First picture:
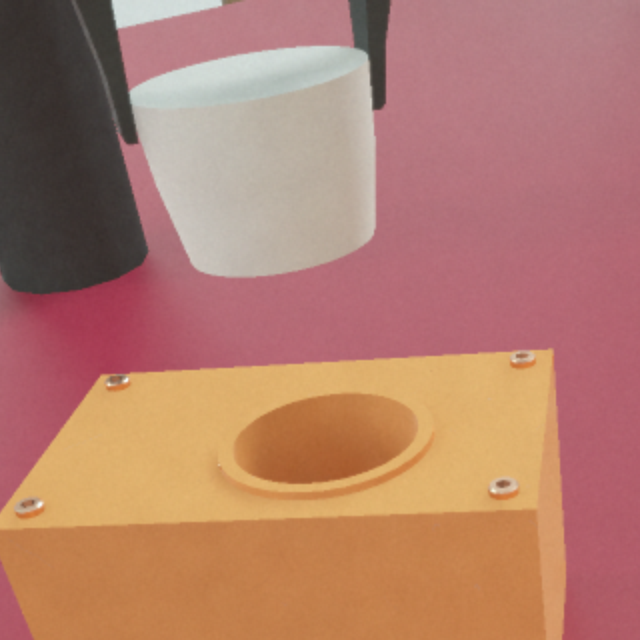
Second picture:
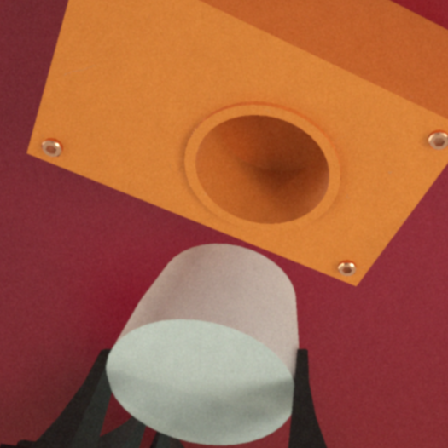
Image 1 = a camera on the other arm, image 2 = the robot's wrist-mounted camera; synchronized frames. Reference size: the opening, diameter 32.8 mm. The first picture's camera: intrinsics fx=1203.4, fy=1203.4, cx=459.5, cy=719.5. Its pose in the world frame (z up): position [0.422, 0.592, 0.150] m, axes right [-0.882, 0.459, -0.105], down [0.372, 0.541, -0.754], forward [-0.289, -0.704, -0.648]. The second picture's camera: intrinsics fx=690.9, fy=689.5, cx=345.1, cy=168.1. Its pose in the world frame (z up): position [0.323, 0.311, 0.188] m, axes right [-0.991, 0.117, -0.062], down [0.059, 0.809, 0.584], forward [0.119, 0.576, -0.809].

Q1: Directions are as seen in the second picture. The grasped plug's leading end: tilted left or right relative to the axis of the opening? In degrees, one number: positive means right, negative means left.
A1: +1
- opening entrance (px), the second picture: (262, 172)
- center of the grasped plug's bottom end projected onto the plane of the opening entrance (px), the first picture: (324, 452)
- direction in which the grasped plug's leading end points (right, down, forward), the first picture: [0.13, 0.77, 0.62]
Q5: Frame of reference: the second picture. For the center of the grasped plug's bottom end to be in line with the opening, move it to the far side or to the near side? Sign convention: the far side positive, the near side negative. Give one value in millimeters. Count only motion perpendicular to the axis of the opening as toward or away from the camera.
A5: -6
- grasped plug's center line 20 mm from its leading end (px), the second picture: (205, 373)
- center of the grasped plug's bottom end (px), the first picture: (283, 243)
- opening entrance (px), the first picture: (325, 436)
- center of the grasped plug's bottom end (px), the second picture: (228, 296)
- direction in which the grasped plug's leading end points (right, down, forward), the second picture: [0.07, -0.56, 0.83]
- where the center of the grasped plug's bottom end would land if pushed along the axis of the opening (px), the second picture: (256, 191)
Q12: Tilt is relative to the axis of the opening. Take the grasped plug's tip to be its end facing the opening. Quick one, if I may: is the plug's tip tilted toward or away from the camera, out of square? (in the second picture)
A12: Away
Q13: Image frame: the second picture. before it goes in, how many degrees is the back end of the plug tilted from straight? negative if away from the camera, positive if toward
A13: +2°
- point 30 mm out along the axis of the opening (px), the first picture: (291, 264)
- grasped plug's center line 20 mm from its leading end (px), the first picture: (252, 99)
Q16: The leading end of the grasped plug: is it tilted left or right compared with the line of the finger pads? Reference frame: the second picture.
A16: right
